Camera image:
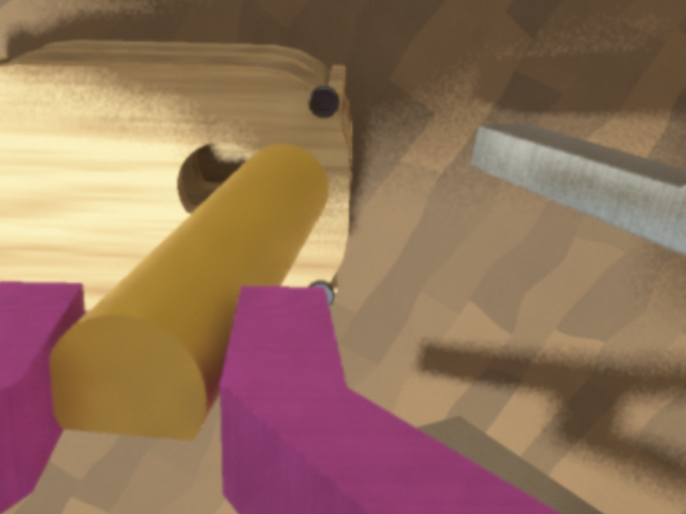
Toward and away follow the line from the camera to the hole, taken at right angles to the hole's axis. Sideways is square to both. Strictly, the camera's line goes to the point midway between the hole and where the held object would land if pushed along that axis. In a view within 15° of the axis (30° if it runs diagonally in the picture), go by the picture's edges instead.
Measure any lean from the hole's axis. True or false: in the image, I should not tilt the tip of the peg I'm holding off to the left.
False

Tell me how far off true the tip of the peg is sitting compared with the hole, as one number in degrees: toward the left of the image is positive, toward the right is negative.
-5.9°

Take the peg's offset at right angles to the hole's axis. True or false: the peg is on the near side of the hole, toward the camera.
True

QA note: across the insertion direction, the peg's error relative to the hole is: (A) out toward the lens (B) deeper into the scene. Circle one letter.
A

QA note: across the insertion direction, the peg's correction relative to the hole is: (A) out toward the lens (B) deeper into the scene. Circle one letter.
B

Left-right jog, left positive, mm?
11.0 mm

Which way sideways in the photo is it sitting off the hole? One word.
right
